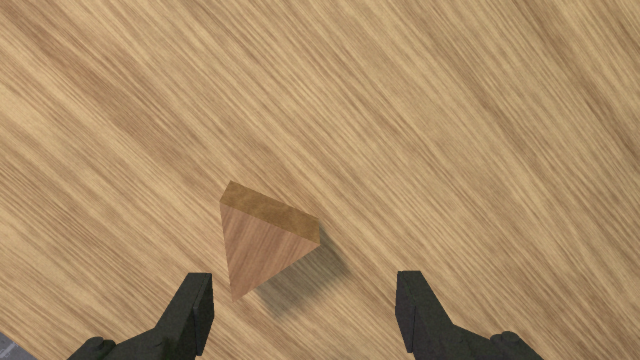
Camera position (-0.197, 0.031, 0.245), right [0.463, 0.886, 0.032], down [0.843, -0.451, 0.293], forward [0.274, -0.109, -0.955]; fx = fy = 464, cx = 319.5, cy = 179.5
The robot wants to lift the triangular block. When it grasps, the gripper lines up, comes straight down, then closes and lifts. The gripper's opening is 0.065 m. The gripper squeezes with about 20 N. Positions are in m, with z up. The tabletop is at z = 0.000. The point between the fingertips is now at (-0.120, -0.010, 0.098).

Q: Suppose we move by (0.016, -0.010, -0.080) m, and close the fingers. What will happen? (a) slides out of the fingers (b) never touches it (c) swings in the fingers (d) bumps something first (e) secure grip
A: d

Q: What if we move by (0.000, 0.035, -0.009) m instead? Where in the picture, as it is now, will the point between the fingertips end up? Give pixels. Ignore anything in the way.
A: (388, 241)

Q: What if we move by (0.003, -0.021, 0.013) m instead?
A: (254, 346)

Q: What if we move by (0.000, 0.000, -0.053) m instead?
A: (305, 233)

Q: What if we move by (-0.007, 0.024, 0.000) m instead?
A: (358, 248)

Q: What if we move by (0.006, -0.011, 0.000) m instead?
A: (285, 319)

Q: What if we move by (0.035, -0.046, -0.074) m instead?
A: (260, 308)

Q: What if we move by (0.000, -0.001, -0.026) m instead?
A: (302, 261)

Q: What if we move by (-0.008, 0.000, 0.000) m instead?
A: (294, 275)
